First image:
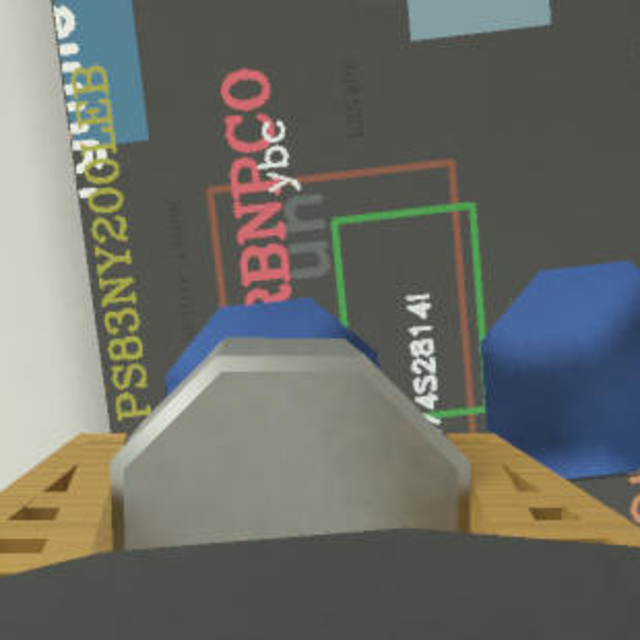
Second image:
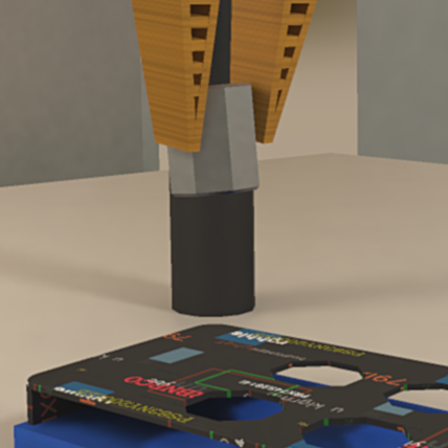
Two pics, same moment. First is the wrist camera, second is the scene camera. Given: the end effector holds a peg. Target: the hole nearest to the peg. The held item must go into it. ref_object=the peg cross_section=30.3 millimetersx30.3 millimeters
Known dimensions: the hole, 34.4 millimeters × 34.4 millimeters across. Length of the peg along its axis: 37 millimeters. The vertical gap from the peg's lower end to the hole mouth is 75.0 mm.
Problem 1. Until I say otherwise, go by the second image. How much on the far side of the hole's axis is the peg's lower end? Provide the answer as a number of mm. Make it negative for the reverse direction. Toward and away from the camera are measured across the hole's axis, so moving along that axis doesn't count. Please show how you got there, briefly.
Leading end at x=216, y=191, hole at x=233, y=404
Gap along the axis ≈ 75.0 mm
Pushed straight in, it lands at x=220, y=401
Its miss has a component of 3.5 px away from the camera
Scale that way ≈ 0.86 px/mm
Offset = 3.5 / 0.86 = 4.1 mm
Final answer: +4.1

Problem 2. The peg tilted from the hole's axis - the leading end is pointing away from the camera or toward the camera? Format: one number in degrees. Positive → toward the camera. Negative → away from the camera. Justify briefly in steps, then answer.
If it were straight, the peg would be seen about 82° from end-on
It's seen about 86° from end-on
Its tail end leans 86 - 82 = 4° away from the camera, so its leading end points toward the camera
Final answer: +4

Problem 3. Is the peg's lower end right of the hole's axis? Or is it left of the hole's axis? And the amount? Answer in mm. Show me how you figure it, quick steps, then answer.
Leading end at x=216, y=191, hole at x=233, y=404
Gap along the axis ≈ 75.0 mm
Pushed straight in, it lands at x=220, y=401
Its miss has a component of 13.8 px left
Scale that way ≈ 2.84 px/mm
Offset = 13.8 / 2.84 = 4.9 mm
Final answer: left, 4.9 mm

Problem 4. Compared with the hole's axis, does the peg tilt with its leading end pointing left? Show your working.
Leading end at x=216, y=191
30 mm back along its center line: x=208, y=105
If it were straight, that would be at x=214, y=105
The difference has a component of 5.9 px left
At about 2.91 px/mm, that's 5.9 / 2.91 = 2.0 mm
Its tail end leans asin(2.0 / 30) = 4° that way, so its leading end points right
Final answer: no
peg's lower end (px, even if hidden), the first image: x=283, y=477
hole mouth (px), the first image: x=276, y=409
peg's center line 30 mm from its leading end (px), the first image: x=289, y=524
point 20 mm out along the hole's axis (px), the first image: x=278, y=434
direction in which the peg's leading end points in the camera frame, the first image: [0.01, -0.15, 0.99]
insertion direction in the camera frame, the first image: [0.00, -0.24, 0.97]
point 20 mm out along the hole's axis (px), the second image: x=232, y=349
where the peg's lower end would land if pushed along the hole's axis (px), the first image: x=272, y=370
